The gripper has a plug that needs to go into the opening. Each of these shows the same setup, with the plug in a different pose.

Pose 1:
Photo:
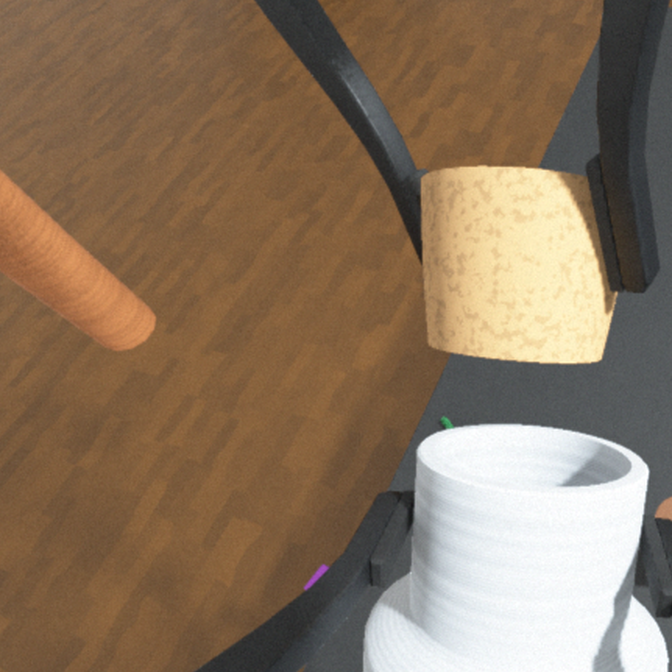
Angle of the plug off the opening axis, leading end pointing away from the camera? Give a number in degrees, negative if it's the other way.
0.0

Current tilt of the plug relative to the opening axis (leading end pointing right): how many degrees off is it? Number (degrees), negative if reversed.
0.0
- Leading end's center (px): x=515, y=350
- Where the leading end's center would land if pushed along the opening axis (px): x=507, y=444

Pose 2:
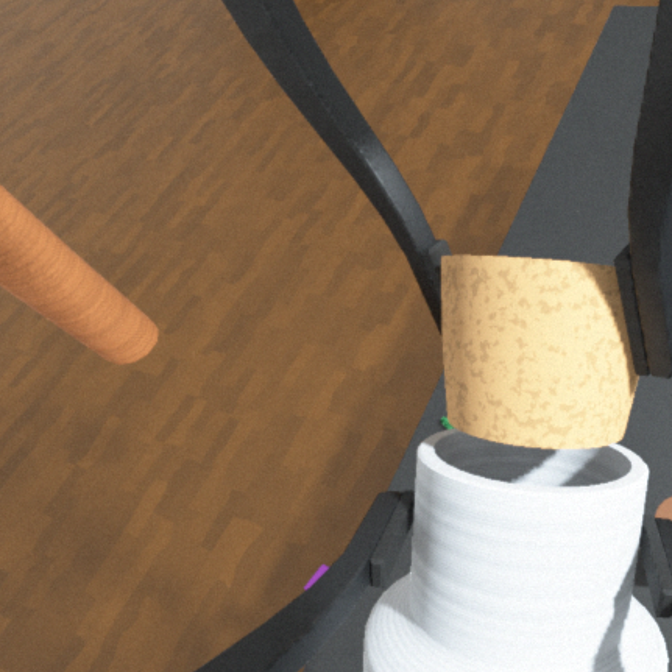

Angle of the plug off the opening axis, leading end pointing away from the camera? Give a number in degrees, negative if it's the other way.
0.0

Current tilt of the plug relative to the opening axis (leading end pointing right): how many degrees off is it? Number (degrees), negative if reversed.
0.0
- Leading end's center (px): x=535, y=423
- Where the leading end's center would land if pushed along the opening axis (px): x=532, y=452

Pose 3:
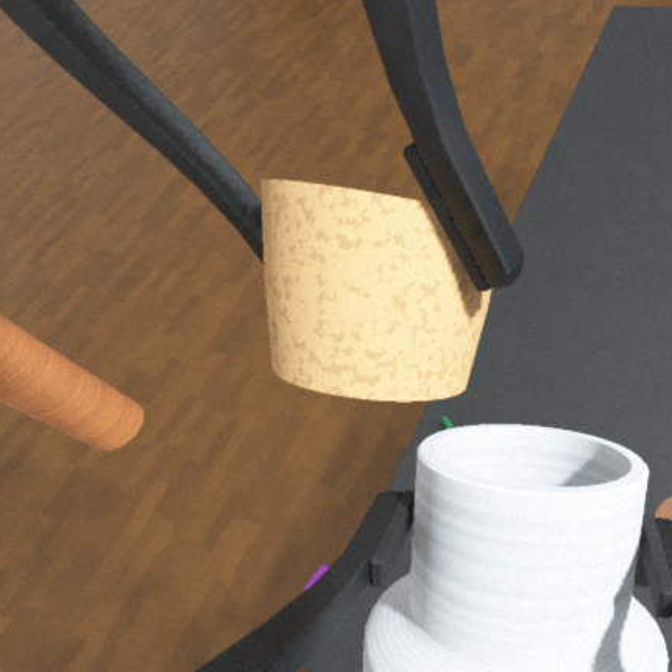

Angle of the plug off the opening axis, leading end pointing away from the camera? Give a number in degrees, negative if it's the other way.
3.9

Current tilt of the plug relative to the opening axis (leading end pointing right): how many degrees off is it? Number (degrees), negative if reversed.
-3.7
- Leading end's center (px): x=374, y=373
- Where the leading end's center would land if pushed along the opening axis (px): x=371, y=446

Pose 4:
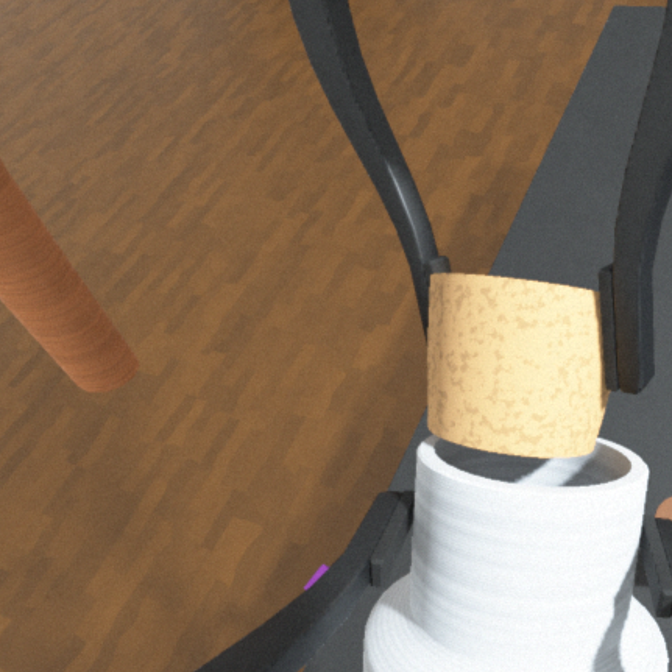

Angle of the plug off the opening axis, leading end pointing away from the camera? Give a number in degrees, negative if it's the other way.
-3.7

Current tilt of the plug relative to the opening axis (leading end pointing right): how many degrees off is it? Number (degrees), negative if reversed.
-2.7
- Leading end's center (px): x=511, y=435
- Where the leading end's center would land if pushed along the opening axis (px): x=510, y=442

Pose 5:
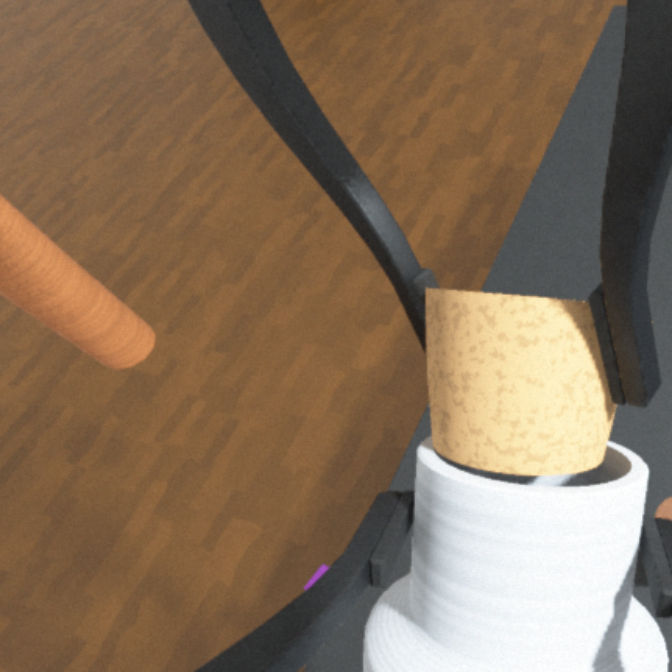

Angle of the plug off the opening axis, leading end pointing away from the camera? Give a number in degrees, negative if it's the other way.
0.0

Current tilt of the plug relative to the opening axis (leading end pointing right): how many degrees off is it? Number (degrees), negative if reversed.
0.0
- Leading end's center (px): x=518, y=446
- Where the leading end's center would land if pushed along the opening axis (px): x=517, y=447

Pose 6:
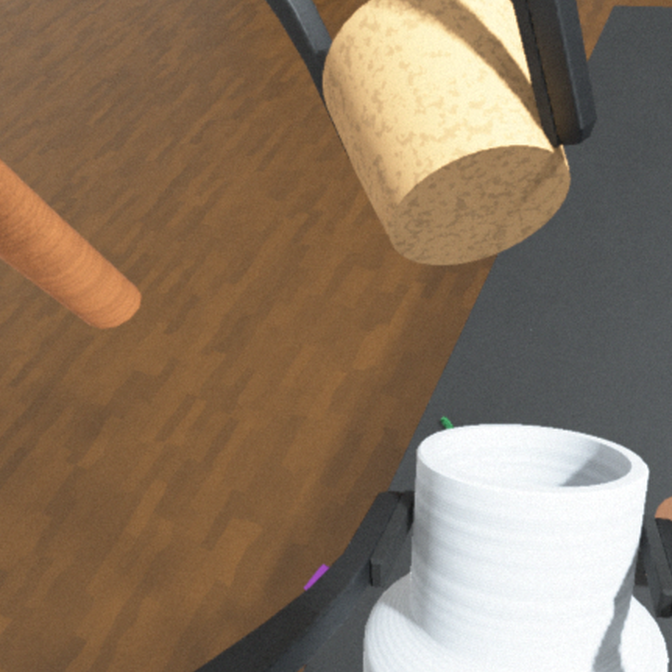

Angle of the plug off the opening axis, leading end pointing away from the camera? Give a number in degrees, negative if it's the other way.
-23.6

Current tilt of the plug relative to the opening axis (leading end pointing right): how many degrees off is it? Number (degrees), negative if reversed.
24.4
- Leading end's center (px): x=481, y=213
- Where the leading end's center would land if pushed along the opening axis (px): x=465, y=448

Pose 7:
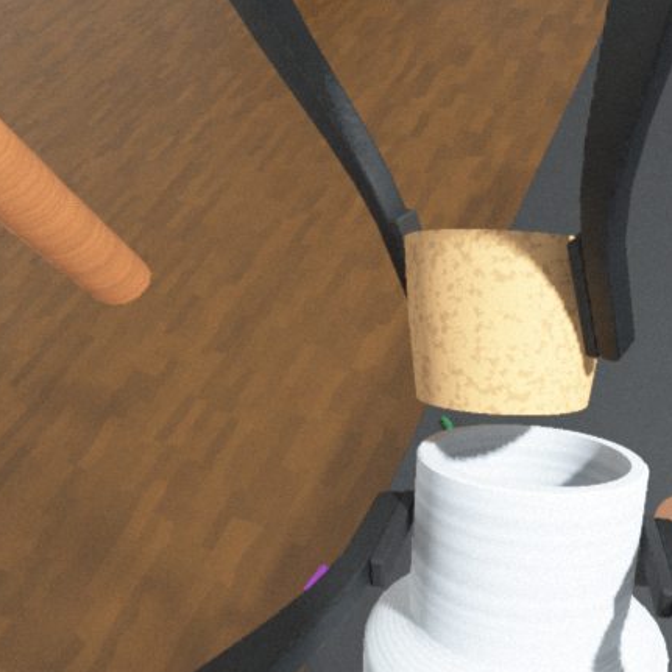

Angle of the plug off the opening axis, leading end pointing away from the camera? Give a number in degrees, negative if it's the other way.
-1.4

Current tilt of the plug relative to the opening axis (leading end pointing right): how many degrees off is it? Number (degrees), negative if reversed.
1.7
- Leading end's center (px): x=502, y=398
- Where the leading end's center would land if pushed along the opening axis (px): x=498, y=443

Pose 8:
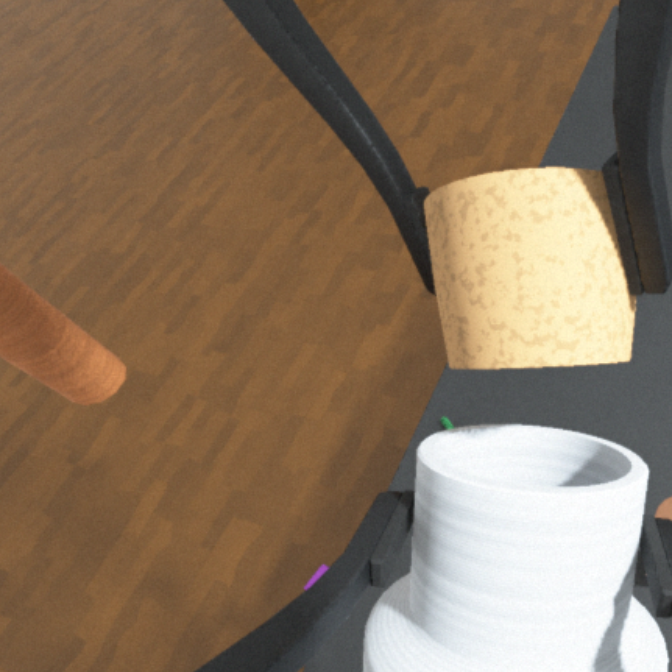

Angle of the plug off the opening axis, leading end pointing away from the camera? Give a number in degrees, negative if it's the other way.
-5.1

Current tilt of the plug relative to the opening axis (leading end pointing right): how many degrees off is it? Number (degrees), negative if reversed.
7.6
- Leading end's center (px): x=539, y=363
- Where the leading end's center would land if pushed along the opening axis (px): x=531, y=452
